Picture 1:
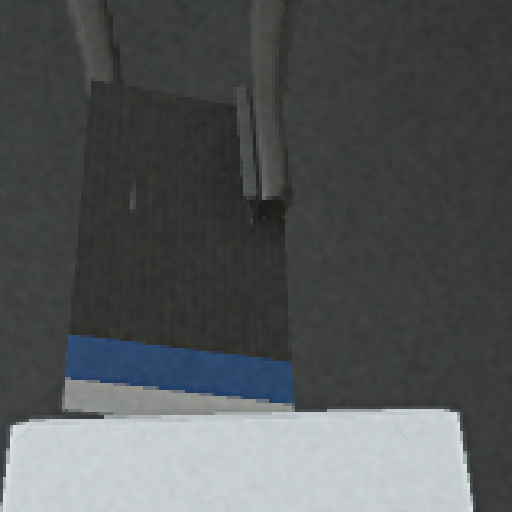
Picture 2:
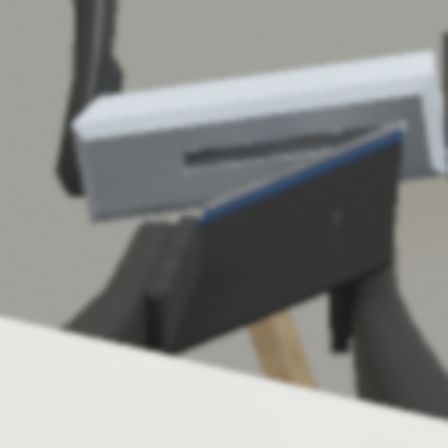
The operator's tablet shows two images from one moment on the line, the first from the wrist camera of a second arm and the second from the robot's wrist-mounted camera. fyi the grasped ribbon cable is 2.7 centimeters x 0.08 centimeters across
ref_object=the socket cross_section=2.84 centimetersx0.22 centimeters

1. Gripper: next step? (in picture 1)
Twist the grasped ribbon cable 15.3 degrees clockwise, as seen from its back end. Shift the grasped ribbon cable 1.8 mm to the right and 1.7 mm toward the viewer. Then slide it straight in.
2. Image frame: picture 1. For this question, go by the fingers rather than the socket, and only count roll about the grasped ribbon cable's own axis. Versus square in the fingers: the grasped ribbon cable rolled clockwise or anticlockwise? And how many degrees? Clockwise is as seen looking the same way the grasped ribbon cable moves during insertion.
22.8 degrees anticlockwise
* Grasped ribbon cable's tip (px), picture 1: [181, 423]
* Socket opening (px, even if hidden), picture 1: [197, 437]
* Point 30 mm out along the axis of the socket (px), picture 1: [198, 233]
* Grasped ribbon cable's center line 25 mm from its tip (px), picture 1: [184, 251]
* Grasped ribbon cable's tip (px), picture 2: [306, 163]
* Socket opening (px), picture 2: [292, 147]
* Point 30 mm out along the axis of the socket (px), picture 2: [263, 226]
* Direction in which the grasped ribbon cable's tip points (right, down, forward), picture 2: [0.05, -0.10, 0.99]
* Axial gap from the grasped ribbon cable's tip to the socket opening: 2.8 mm
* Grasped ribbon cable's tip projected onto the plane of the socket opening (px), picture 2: [308, 157]
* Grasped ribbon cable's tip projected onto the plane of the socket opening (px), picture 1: [181, 444]
